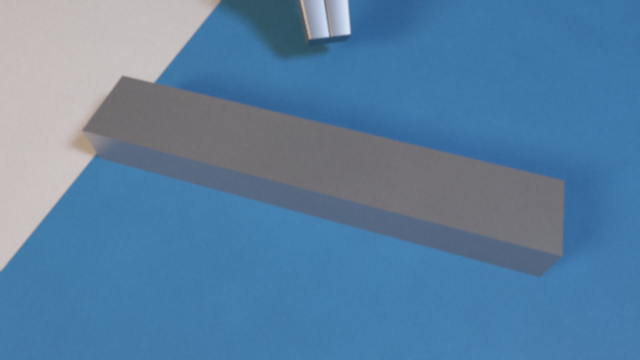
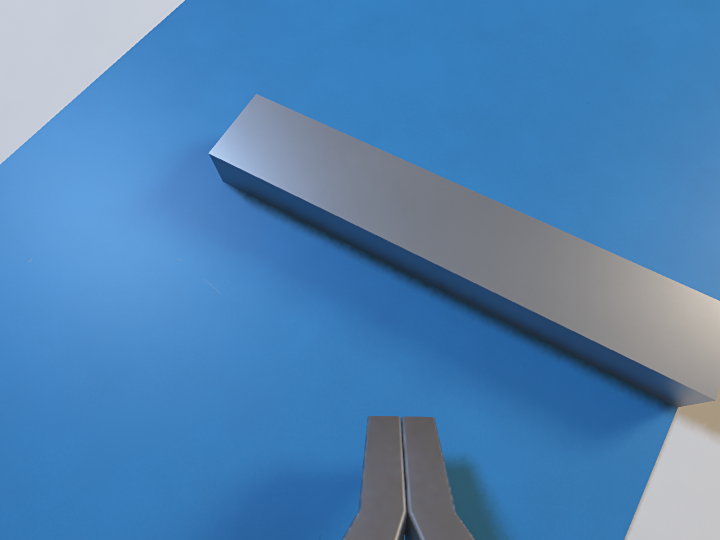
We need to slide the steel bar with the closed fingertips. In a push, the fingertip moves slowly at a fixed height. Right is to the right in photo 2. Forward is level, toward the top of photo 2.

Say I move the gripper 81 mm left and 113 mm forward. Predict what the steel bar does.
It slides along with almost no turn.
